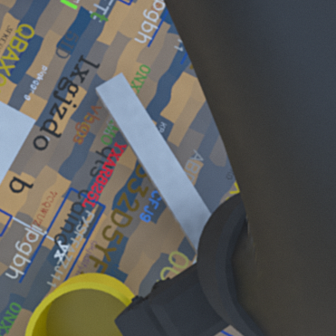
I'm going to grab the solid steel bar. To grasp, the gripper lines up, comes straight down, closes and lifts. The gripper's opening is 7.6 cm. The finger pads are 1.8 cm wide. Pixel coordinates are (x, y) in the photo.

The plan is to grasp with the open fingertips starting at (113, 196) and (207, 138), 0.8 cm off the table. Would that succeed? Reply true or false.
true
